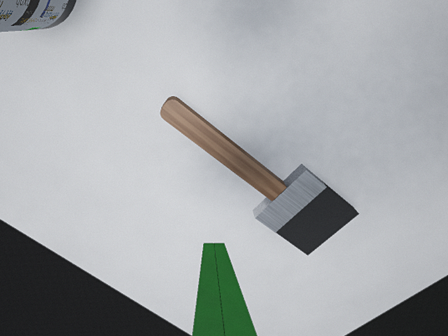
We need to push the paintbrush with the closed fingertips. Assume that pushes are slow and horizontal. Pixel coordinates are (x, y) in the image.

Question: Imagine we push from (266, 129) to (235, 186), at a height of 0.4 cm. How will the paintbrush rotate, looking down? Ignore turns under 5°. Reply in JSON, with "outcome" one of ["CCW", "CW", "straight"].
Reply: {"outcome": "CCW"}
